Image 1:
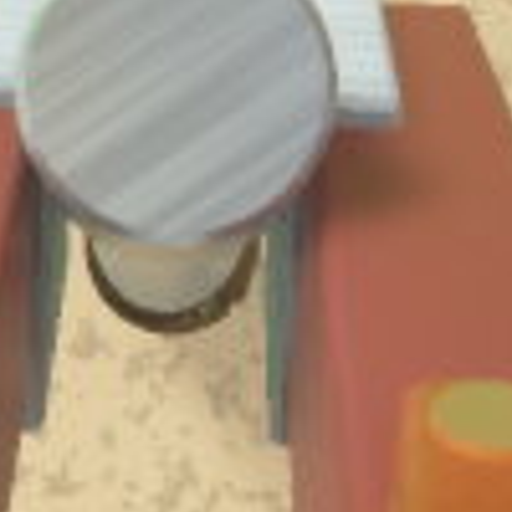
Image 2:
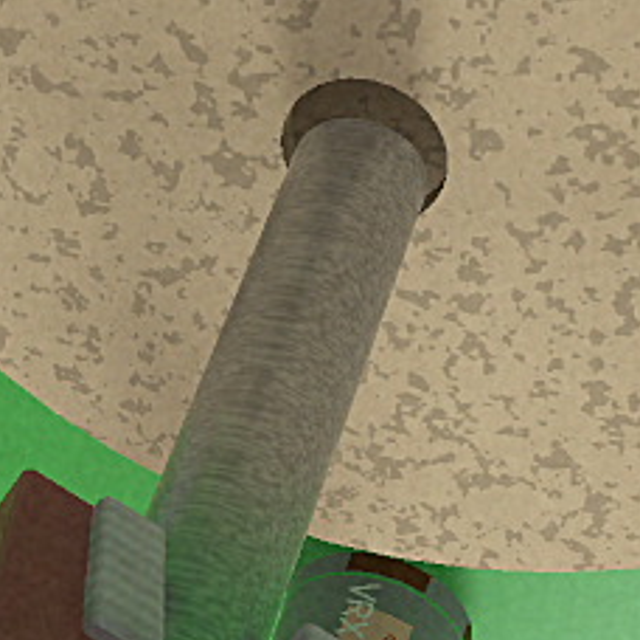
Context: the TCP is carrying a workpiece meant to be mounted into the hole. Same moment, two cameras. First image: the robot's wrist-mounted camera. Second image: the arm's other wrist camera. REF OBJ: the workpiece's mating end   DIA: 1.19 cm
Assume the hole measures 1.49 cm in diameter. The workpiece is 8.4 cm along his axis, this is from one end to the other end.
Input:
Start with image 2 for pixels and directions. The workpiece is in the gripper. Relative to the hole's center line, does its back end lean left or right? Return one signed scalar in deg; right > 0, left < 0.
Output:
+2
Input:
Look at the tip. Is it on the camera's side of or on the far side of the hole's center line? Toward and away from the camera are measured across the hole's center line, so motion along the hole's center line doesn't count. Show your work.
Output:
Tip at [360, 174], hole at [363, 154]
Gap along the axis ≈ 1.8 mm
Pushed straight in, it lands at [365, 161]
Its miss has a component of 5.8 px away from the camera
Scale that way ≈ 9.48 px/mm
Offset = 5.8 / 9.48 = 0.6 mm
=> Far side
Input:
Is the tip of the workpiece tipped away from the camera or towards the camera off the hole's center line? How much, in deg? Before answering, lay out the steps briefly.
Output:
Tip at [360, 174]
30 mm back along its center line: [261, 431]
If it were straight, that would be at [255, 406]
The difference has a component of 21.7 px away from the camera
At about 9.01 px/mm, that's 21.7 / 9.01 = 2.4 mm
Its back end leans asin(2.4 / 30) = 5° that way, so its tip points towards the camera
=> 5° towards
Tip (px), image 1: [167, 239]
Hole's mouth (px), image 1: [172, 245]
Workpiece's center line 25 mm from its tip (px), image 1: [169, 210]
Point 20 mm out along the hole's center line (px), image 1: [190, 242]
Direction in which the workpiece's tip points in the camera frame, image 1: [-0.02, 0.22, 0.98]
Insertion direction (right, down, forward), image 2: [0.33, -0.75, 0.58]
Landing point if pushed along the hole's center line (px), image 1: [166, 239]
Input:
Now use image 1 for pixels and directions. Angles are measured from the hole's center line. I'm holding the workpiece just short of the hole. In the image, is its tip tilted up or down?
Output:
Down
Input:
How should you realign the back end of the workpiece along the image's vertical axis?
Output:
Tilt it down
